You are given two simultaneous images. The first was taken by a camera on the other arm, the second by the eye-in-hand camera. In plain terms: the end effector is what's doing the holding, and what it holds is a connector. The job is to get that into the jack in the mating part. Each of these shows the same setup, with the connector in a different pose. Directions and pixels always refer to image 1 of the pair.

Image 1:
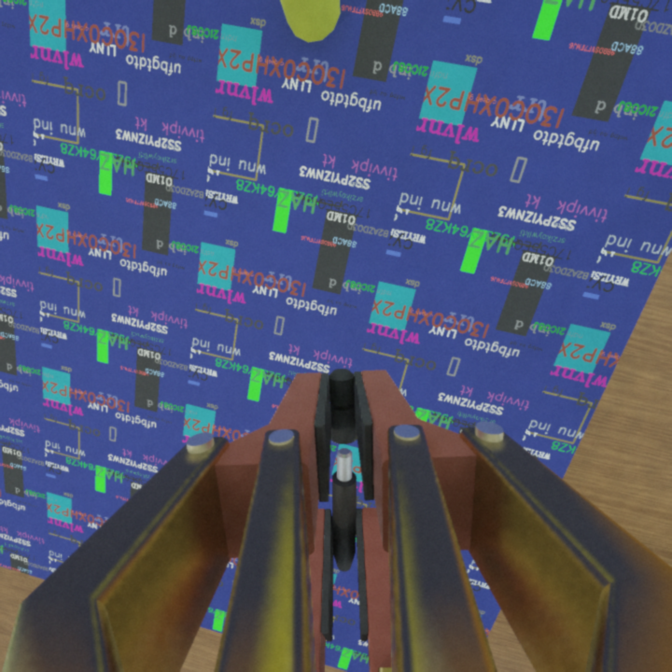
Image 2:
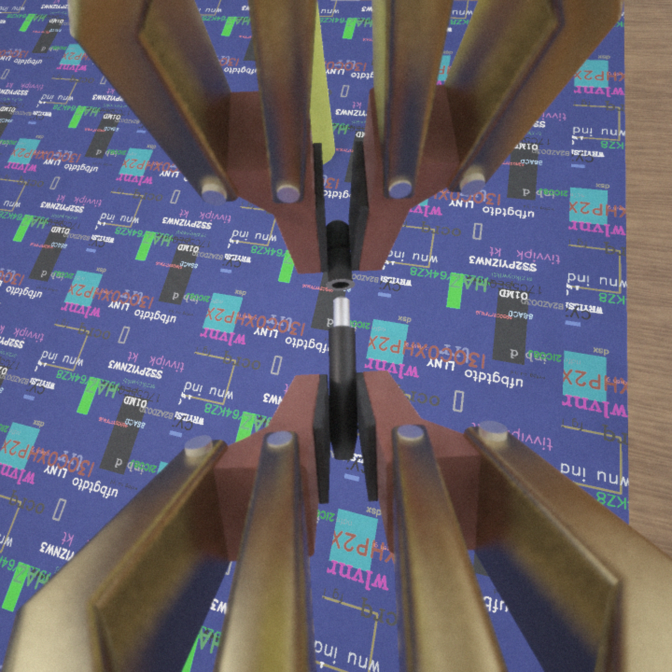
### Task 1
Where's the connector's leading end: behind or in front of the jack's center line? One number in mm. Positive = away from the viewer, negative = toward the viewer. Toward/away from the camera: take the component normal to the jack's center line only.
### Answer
-1.3

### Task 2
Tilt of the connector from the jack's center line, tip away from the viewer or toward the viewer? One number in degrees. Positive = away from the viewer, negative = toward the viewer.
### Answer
-1

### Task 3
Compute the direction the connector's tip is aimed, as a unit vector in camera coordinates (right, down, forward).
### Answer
[0.00, -0.97, -0.25]

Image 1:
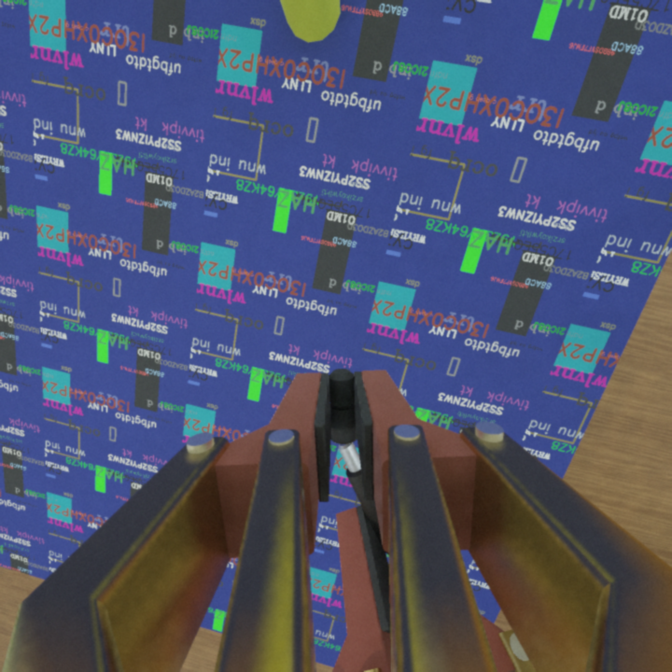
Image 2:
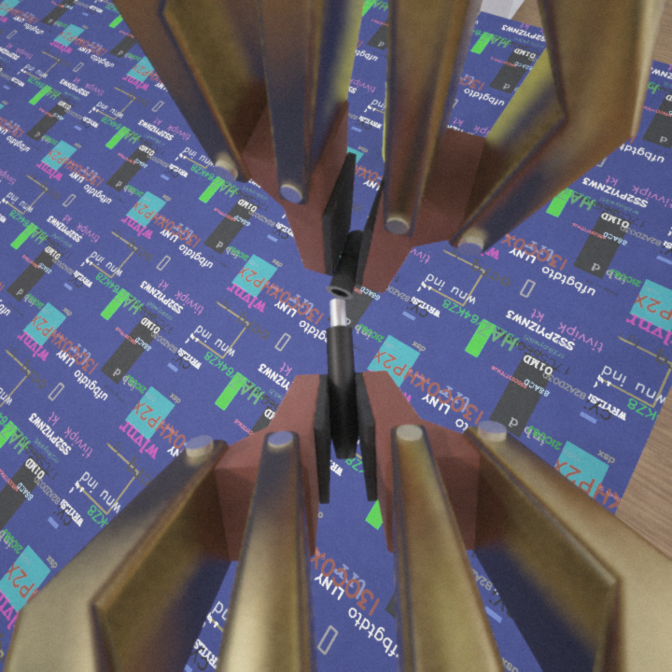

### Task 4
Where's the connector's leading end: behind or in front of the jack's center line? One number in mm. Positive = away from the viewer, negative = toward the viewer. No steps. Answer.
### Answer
-0.2

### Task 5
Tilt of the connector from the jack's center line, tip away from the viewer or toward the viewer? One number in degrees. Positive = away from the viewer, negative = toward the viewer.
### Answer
4

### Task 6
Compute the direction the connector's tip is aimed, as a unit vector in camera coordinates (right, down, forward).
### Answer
[-0.42, -0.90, -0.15]
